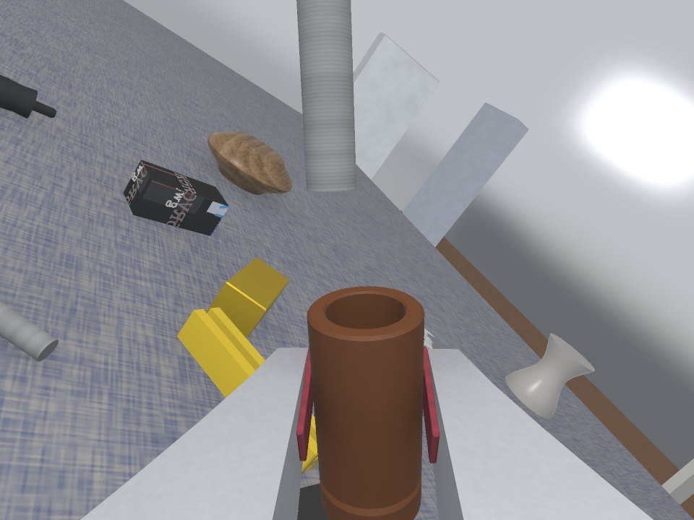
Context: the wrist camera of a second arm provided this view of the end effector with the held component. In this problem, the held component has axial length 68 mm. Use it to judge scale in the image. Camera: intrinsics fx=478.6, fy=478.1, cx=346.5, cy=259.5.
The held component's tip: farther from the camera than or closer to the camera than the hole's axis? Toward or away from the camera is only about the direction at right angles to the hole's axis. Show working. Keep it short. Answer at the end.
Tip at (331, 189), hole at (365, 308)
Gap along the axis ≈ 11.6 mm
Pushed straight in, it lands at (335, 260)
Its miss has a component of 48.9 px farther from the camera
Scale that way ≈ 2.72 px/mm
Offset = 48.9 / 2.72 = 18.0 mm
=> Farther
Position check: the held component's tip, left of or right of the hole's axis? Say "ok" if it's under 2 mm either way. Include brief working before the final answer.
Tip at (331, 189), hole at (365, 308)
Gap along the axis ≈ 11.6 mm
Pushed straight in, it lands at (335, 260)
Its miss has a component of 27.3 px left
Scale that way ≈ 6.92 px/mm
Offset = 27.3 / 6.92 = 3.9 mm
=> Left
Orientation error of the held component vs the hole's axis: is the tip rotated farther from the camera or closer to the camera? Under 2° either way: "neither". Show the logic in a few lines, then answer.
Tip at (331, 189)
20 mm back along its center line: (325, 49)
If it were straight, that would be at (324, 47)
The difference has a component of 1.3 px farther from the camera
At about 0.49 px/mm, that's 1.3 / 0.49 = 2.7 mm
Its tail end leans asin(2.7 / 20) = 8° that way, so its tip points closer to the camera
=> Closer
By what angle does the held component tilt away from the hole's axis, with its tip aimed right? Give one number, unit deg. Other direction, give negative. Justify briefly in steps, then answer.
Tip at (331, 189)
20 mm back along its center line: (325, 49)
If it were straight, that would be at (324, 47)
The difference has a component of 1.0 px right
At about 7.07 px/mm, that's 1.0 / 7.07 = 0.1 mm
Its tail end leans asin(0.1 / 20) = 0° that way
=> 0
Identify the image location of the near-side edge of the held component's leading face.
(331, 191)
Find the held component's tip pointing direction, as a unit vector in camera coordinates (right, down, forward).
[0.04, 0.97, 0.22]
